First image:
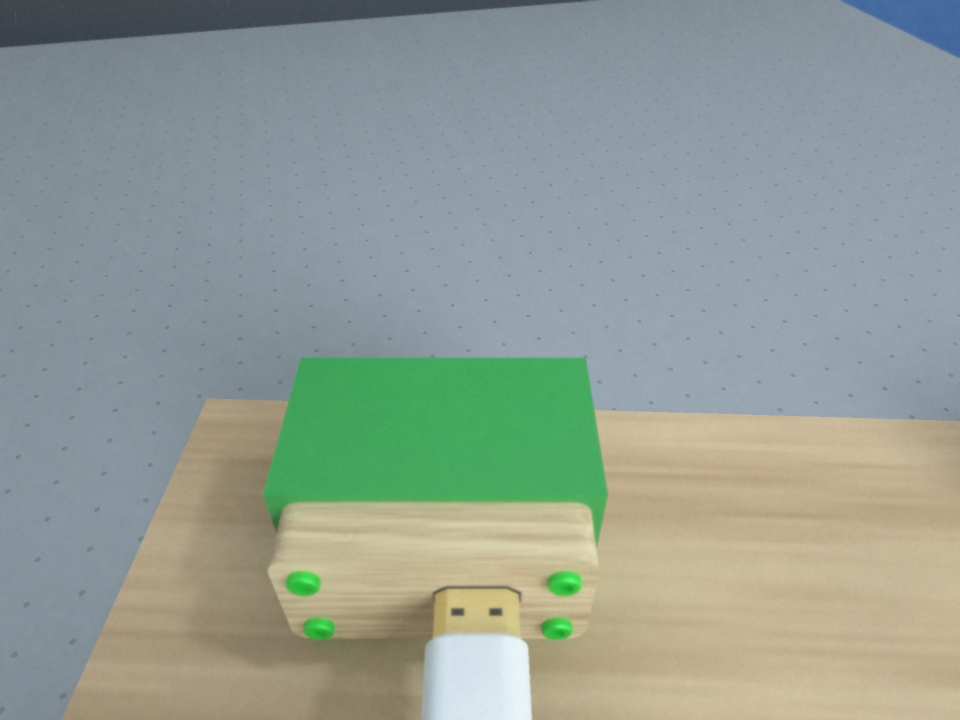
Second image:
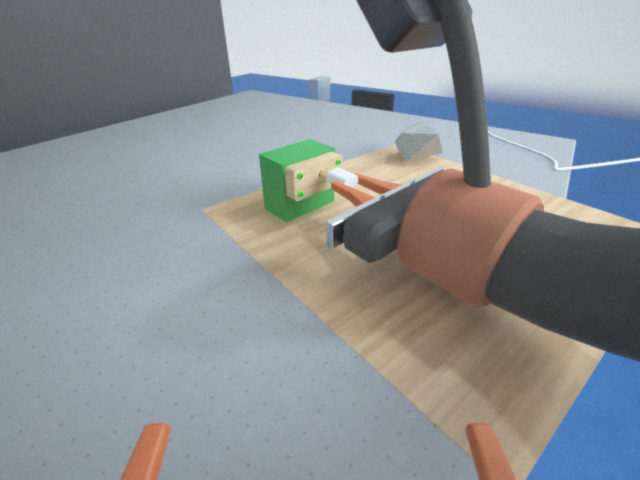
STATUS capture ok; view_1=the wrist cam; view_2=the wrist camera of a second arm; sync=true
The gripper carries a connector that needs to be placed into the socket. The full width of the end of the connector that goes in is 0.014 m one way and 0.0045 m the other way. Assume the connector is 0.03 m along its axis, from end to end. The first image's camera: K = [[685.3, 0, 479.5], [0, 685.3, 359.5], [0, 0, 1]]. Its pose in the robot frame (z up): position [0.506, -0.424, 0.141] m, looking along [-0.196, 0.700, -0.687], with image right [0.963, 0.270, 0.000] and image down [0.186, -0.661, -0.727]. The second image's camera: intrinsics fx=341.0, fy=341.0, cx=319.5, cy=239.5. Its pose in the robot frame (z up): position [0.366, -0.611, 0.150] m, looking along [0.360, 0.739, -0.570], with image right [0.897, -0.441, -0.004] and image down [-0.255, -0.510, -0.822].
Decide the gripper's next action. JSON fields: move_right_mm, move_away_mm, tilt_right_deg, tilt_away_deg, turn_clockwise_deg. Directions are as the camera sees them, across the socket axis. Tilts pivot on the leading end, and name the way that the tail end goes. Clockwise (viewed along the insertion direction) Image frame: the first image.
{"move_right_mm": 0.0, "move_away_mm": 0.2, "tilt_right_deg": 0, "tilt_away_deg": 0, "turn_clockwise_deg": 0}
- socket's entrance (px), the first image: (477, 593)
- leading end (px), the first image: (476, 594)
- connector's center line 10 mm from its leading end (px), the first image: (476, 653)
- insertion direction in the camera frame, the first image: [0.00, -0.69, 0.73]
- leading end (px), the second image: (325, 171)
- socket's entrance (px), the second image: (325, 171)
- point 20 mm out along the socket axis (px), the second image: (342, 179)
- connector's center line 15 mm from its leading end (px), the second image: (338, 177)
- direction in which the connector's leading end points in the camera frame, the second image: [-0.67, -0.43, 0.61]
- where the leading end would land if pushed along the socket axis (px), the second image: (325, 171)
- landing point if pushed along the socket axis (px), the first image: (476, 593)
